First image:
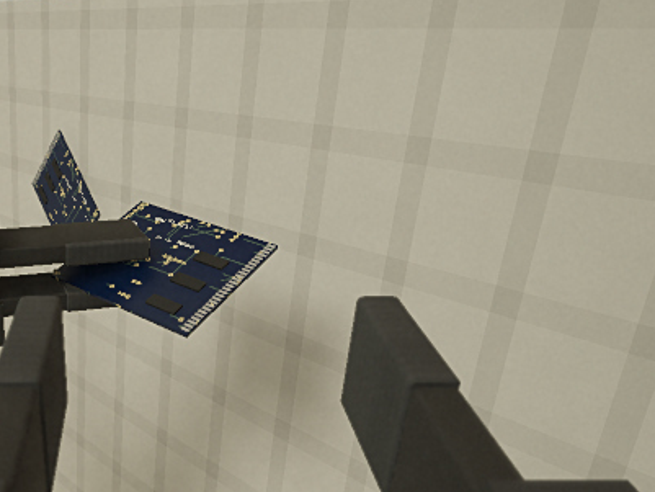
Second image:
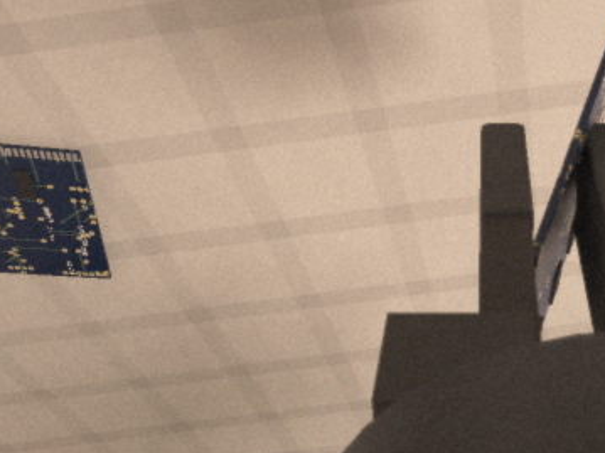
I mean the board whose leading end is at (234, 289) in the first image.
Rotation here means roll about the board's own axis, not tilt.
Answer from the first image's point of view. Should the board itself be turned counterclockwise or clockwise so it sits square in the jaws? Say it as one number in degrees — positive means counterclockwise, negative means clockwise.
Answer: -19.9
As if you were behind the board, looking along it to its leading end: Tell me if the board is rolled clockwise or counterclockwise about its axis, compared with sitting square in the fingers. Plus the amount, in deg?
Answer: 19.9° clockwise
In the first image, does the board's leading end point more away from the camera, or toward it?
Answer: toward
